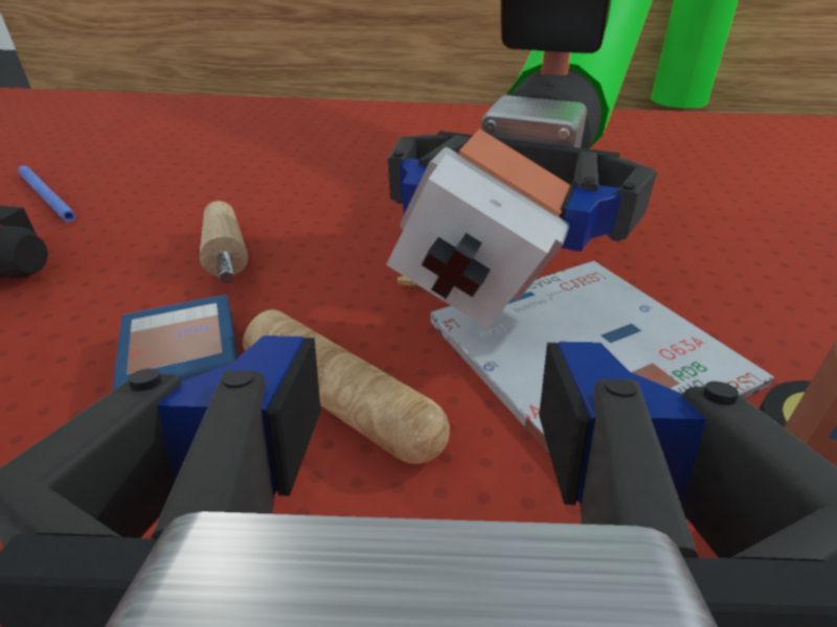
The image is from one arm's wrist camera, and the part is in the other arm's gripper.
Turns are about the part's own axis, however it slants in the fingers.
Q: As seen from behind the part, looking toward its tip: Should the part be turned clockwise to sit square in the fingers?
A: yes

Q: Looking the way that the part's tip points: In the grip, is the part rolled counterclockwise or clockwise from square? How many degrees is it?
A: counterclockwise, 25 degrees

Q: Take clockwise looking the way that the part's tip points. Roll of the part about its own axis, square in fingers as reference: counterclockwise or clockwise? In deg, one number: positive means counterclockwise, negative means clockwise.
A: 25

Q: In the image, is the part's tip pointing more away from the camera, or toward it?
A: toward
